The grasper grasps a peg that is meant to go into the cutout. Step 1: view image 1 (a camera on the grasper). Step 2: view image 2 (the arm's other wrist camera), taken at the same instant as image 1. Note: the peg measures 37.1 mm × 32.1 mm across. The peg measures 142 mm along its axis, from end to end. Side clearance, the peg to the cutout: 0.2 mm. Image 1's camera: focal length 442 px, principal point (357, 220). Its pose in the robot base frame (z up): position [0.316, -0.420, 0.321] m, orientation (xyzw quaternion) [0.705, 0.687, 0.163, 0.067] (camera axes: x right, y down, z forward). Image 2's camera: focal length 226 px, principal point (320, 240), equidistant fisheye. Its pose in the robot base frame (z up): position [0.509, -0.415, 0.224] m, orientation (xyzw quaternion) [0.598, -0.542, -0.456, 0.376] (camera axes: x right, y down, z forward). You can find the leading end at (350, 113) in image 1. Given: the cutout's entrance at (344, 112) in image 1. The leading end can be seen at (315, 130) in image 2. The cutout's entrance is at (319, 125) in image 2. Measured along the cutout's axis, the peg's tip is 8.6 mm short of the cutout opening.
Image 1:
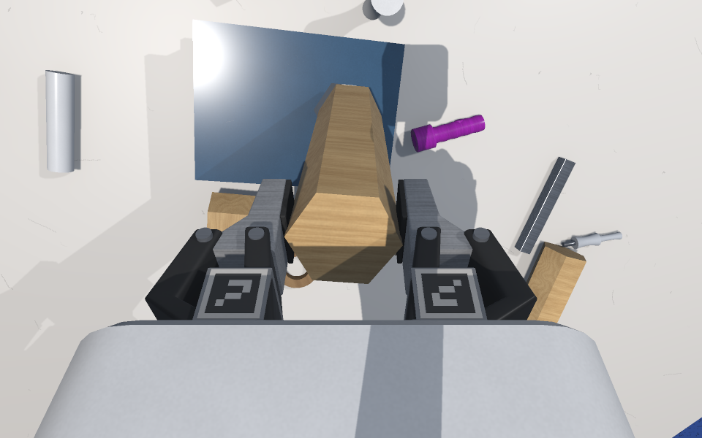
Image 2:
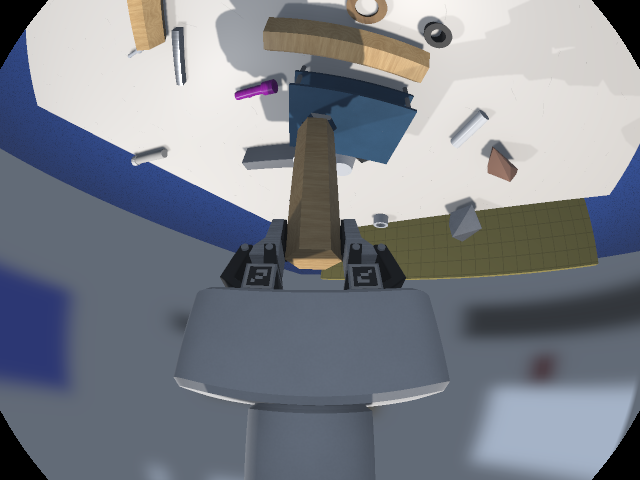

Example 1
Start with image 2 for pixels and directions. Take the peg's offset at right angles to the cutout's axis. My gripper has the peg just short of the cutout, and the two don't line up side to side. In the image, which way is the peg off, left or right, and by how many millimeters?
Left, 2.4 mm
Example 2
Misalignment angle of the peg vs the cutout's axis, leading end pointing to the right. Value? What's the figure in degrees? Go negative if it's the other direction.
-6
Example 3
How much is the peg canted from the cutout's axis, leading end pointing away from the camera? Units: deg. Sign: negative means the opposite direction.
12
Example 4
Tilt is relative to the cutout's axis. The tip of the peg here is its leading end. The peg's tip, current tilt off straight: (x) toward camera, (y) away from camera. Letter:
y
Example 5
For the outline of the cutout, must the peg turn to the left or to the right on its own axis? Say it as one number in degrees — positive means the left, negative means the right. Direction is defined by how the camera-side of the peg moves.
-1
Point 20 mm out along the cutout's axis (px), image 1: (348, 115)
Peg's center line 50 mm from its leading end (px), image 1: (348, 141)
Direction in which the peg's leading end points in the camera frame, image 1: [0.00, -0.49, 0.87]
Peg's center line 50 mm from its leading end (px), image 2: (315, 162)
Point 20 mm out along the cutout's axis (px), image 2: (316, 138)
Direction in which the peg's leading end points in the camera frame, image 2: [0.00, -0.88, 0.48]
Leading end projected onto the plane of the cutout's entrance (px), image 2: (317, 125)
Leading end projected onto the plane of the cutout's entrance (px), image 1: (348, 111)
